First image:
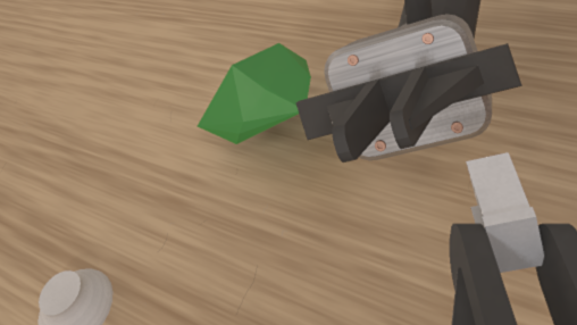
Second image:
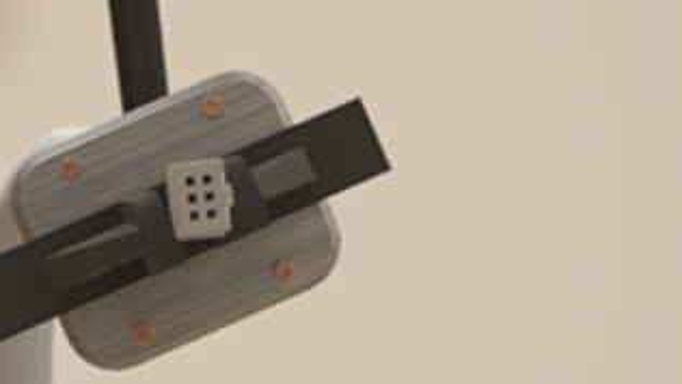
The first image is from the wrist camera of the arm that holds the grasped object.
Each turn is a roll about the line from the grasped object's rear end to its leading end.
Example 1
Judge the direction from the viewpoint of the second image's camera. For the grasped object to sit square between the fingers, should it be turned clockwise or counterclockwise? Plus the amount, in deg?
Counterclockwise, 17 degrees
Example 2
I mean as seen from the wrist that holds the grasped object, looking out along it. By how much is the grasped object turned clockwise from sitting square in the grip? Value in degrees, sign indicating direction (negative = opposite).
-17
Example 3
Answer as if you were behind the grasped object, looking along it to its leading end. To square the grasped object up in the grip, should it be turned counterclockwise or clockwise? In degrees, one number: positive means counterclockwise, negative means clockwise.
-17
